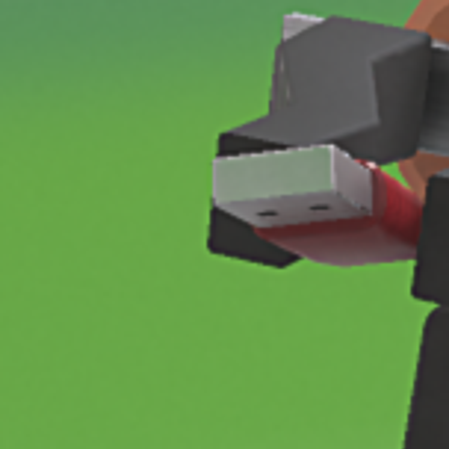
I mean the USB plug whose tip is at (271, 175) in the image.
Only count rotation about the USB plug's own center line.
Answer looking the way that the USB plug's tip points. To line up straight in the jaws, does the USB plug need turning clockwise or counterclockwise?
Counterclockwise

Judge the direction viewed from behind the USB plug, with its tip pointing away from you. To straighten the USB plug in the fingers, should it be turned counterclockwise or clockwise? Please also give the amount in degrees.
Counterclockwise, 17°

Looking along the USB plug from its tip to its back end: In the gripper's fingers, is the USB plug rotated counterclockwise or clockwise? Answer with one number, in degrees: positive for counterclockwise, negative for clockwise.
17

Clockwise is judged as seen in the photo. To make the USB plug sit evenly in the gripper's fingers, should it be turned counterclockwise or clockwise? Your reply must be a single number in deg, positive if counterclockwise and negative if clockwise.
-17
